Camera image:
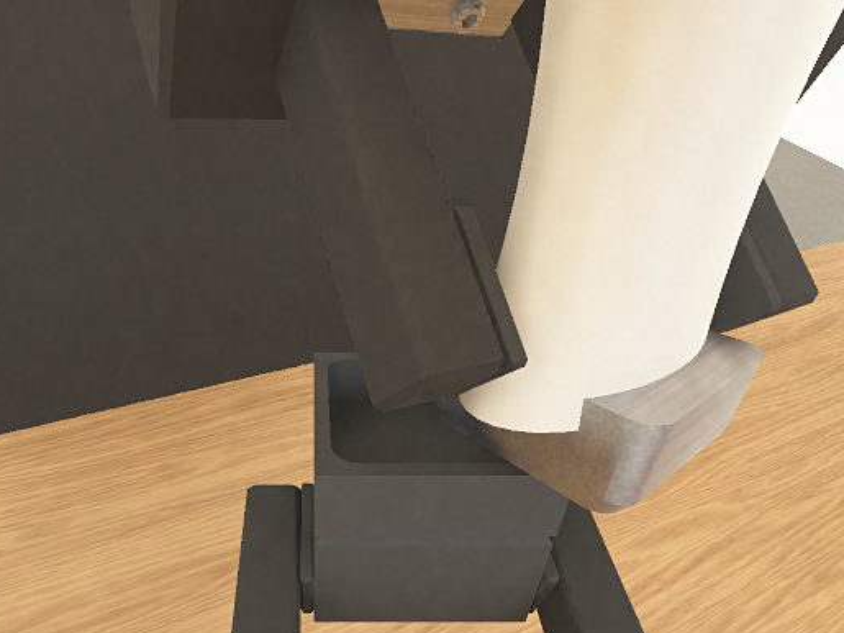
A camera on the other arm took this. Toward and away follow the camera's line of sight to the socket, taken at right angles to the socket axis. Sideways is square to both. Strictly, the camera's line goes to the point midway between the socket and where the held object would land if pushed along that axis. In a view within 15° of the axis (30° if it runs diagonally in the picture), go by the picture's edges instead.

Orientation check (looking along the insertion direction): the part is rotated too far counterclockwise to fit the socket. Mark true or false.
True
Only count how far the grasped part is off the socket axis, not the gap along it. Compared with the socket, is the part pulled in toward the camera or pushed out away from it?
Pulled in
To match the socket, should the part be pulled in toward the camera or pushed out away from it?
Pushed out
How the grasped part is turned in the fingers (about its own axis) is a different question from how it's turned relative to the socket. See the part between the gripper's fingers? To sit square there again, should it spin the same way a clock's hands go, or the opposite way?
It should spin the same way as a clock's hands, by 12°.
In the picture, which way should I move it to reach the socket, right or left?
left
